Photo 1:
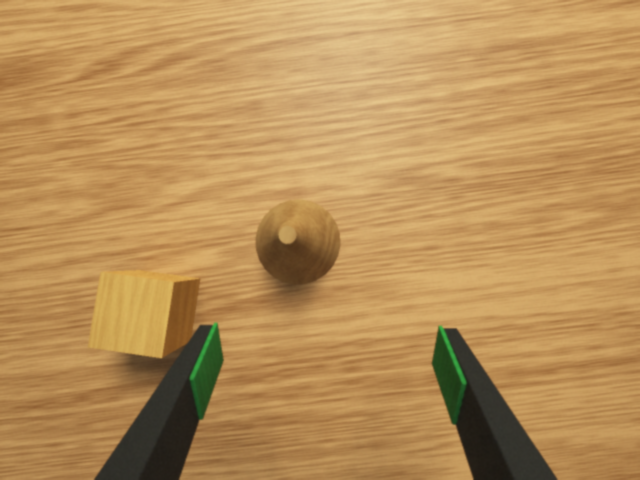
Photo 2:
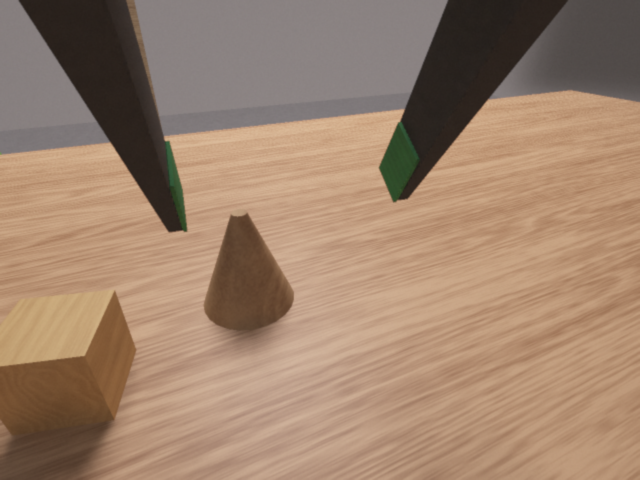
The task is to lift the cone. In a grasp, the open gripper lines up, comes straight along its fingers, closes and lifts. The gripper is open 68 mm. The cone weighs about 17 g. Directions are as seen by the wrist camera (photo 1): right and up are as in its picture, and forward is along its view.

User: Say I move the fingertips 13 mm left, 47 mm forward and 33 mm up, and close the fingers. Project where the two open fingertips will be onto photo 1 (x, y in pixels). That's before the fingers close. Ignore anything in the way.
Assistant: (221, 239) and (373, 240)

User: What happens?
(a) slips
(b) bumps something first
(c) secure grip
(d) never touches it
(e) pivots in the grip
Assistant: c

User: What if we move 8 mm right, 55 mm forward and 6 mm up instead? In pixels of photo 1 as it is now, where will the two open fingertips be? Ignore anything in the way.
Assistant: (269, 296) and (413, 298)

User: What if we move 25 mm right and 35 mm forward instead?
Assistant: (304, 317) and (468, 319)

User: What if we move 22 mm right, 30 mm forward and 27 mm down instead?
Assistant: (295, 388) and (465, 391)
